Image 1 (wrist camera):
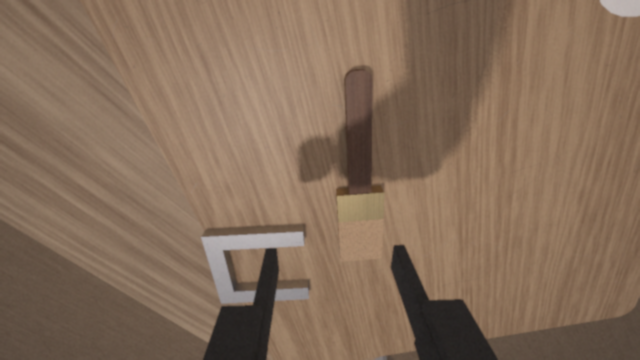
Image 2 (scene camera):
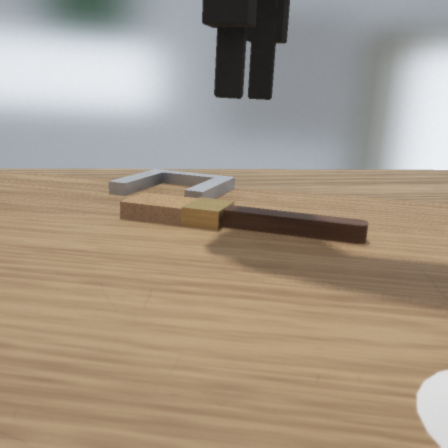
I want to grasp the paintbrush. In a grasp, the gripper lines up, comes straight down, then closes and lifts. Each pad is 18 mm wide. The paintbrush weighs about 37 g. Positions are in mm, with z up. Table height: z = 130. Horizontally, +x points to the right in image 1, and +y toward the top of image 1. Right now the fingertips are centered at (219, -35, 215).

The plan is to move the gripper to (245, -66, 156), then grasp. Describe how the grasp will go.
The fingers miss it, and close on air.

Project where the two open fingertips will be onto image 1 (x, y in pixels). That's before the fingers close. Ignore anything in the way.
(320, 235) and (399, 234)

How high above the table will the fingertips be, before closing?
26 mm

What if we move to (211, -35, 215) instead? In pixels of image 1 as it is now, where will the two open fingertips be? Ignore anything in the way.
(263, 258) and (376, 255)

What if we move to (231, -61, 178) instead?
(302, 249) and (390, 247)

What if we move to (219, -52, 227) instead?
(277, 296) and (393, 293)

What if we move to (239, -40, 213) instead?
(312, 262) and (422, 259)

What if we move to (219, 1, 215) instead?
(273, 205) and (399, 202)

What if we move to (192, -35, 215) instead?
(230, 258) and (343, 255)

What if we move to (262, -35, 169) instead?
(343, 212) and (432, 210)
